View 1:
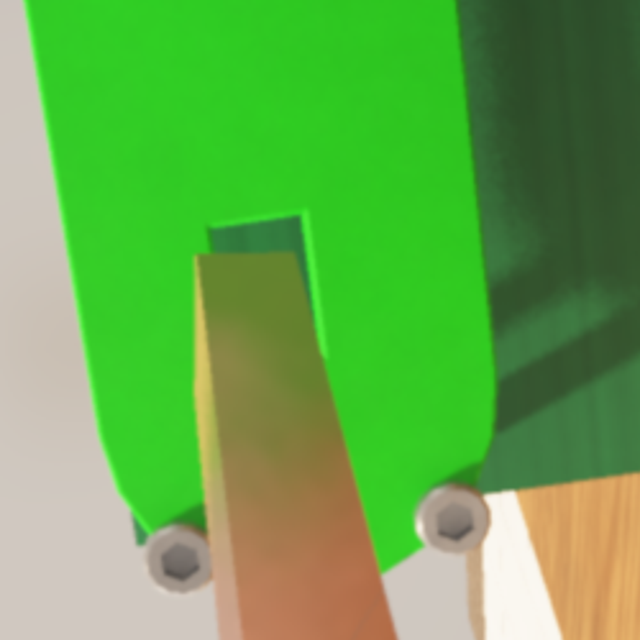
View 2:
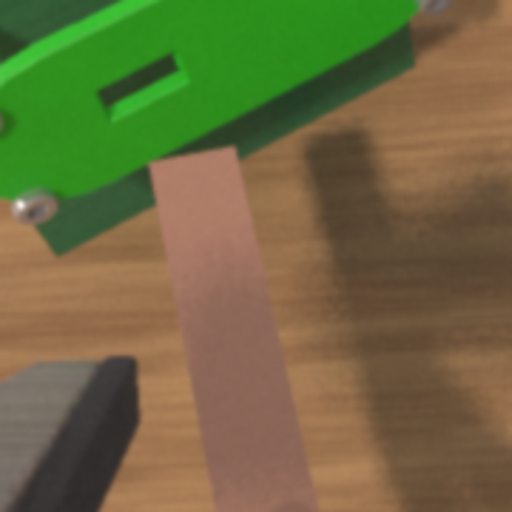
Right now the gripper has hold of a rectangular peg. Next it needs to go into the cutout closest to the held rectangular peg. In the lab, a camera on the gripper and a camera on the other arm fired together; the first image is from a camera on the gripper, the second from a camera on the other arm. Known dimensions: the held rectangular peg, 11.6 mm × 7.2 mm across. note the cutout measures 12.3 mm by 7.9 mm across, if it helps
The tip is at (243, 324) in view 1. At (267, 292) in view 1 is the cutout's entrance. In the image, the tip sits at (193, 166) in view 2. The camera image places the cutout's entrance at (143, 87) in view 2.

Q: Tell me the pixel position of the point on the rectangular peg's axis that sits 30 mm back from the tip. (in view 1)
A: (279, 532)
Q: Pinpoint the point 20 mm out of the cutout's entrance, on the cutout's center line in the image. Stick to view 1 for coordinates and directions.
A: (280, 329)
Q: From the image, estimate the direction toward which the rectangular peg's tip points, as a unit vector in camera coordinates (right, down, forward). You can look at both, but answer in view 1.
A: [-0.04, -0.50, 0.87]
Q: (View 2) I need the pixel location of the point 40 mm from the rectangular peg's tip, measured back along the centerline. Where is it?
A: (251, 439)
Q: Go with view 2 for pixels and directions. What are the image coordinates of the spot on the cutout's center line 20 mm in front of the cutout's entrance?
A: (201, 189)
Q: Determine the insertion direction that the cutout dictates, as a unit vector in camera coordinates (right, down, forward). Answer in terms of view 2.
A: [-0.51, -0.72, 0.47]
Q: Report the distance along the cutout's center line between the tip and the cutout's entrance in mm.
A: 17.8 mm
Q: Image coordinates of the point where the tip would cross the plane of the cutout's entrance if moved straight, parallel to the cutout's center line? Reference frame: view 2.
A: (141, 75)
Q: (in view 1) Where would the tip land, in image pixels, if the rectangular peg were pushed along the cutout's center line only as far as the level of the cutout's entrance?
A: (236, 292)
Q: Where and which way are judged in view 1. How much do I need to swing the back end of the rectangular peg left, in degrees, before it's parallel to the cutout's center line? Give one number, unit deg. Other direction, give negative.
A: +2
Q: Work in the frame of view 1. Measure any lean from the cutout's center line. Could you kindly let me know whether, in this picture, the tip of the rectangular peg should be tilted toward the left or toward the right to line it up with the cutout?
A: The tip should be tilted toward the right.
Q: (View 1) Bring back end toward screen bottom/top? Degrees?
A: Toward screen top, 15°
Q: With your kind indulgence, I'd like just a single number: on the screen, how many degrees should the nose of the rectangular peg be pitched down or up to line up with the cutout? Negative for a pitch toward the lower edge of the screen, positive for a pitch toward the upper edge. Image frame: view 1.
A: -15°
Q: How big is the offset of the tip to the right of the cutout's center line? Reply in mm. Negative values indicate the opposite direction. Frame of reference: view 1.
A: -2.6
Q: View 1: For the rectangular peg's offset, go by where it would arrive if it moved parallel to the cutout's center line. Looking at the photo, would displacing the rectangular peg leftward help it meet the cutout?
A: No
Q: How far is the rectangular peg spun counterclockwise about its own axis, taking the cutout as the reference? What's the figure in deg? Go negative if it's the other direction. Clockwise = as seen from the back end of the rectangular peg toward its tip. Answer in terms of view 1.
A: -9
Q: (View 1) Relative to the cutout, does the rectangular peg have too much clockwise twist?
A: Yes.
